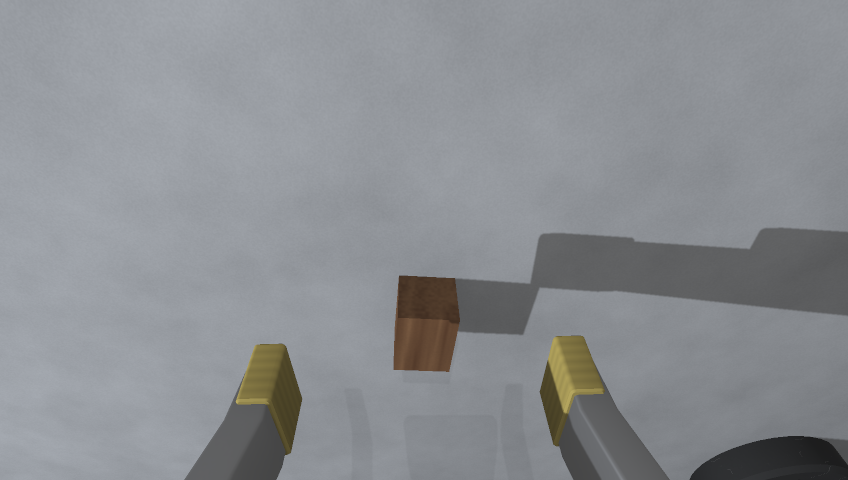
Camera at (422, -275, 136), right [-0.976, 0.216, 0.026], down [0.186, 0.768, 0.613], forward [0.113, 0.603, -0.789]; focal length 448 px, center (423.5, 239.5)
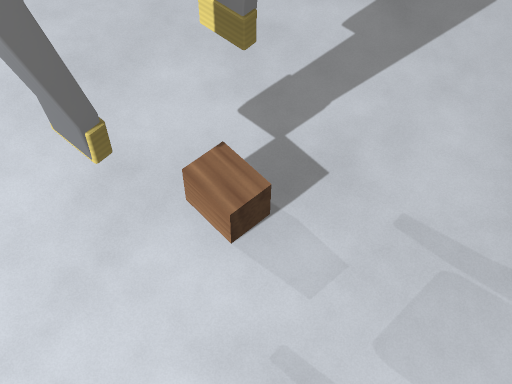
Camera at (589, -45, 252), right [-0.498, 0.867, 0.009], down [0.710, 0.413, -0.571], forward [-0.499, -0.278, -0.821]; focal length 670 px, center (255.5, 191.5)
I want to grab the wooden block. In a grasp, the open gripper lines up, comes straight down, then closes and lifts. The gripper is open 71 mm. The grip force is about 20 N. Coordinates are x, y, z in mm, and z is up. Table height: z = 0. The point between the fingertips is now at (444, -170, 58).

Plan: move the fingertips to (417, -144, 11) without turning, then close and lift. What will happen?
A finger hits the wooden block on the way in.

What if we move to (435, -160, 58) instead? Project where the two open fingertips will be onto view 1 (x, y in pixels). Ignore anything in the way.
(338, 388) and (578, 381)

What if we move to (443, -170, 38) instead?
(310, 319) and (533, 313)

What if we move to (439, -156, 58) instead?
(328, 398) and (564, 391)
